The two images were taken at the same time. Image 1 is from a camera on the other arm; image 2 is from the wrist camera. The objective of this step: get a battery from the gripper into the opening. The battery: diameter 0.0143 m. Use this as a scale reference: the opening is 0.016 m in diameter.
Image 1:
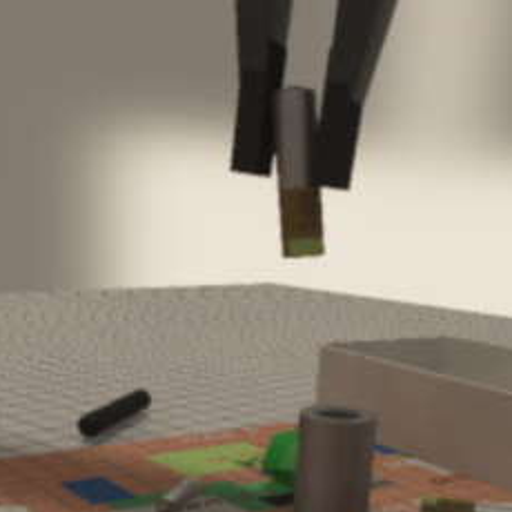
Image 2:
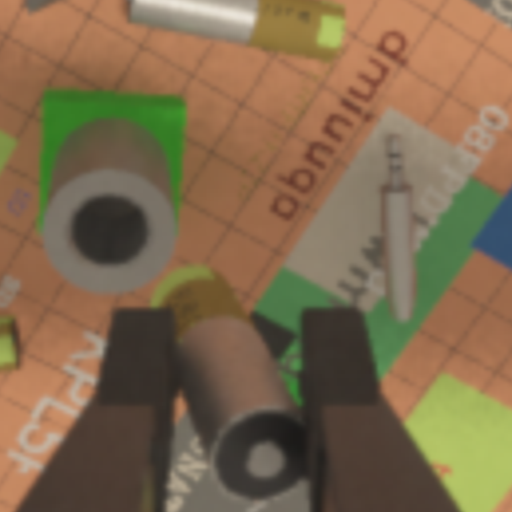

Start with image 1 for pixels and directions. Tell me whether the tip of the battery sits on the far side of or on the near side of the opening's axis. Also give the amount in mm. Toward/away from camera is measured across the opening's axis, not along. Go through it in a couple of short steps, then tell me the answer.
Image 1: leading end at (303, 257), opening at (338, 413)
Image 2: leading end at (192, 304), opening at (109, 233)
Let g be the gap along the axis, d the offset away from image 1's camera, and s the offset to the right in image 1
s ≈ -15.7 mm
In image 1 it looks 50.5 mm out along the axis: 0.98 g + 0.22 d + 0.01 s = 50.5
In image 2 it looks 11.6 mm out along the axis: 0.35 g + 0.88 d + 0.33 s = 11.6
Solving: g = 52.1 mm, d = -1.6 mm
Final answer: near side, 1.6 mm
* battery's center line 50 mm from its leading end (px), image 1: (293, 91)
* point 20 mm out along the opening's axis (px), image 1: (342, 356)
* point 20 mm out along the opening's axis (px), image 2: (108, 269)
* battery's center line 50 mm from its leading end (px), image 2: (263, 456)
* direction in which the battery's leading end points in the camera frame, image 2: [-0.22, -0.33, 0.92]
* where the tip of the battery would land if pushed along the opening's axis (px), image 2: (178, 202)
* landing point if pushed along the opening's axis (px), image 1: (294, 411)
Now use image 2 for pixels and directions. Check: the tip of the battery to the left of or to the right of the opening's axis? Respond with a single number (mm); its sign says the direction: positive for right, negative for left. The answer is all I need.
14.6
